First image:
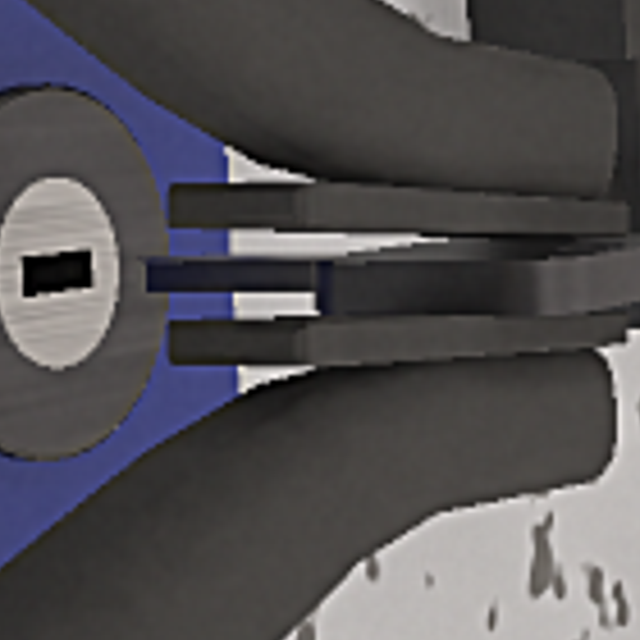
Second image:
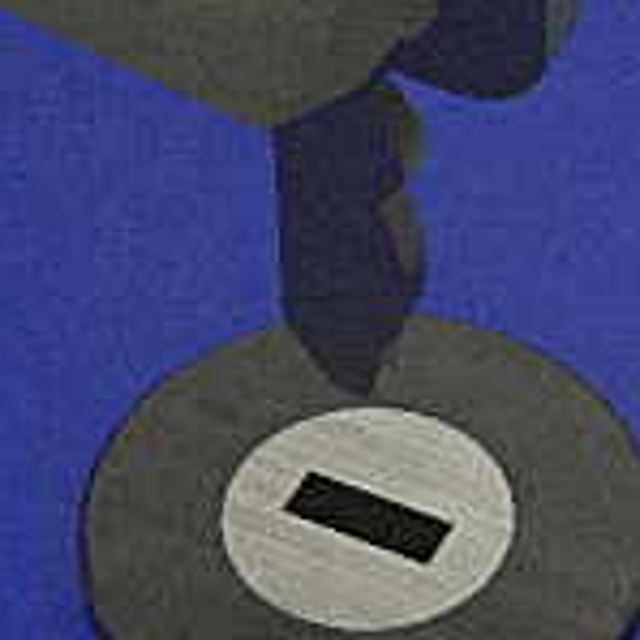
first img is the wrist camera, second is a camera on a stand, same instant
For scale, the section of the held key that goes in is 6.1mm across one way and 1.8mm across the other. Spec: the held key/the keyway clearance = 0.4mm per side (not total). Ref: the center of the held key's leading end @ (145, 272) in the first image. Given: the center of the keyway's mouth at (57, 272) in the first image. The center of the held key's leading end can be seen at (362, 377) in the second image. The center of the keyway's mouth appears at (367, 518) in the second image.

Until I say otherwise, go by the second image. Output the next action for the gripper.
It's lined up and straight, so slide it straight in.
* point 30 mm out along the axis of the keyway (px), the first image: (399, 273)
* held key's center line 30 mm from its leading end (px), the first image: (520, 272)
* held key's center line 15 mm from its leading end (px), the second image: (352, 117)
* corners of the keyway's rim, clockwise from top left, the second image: (309, 470), (455, 524), (427, 566), (280, 511)
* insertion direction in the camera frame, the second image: [0.01, 0.63, 0.77]
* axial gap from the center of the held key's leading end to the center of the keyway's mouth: 8.6 mm
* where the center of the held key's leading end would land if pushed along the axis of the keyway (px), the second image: (368, 518)
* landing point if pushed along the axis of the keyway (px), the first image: (57, 272)
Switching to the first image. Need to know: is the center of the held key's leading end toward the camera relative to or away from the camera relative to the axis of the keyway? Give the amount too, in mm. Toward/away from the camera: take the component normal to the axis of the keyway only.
0.0 mm
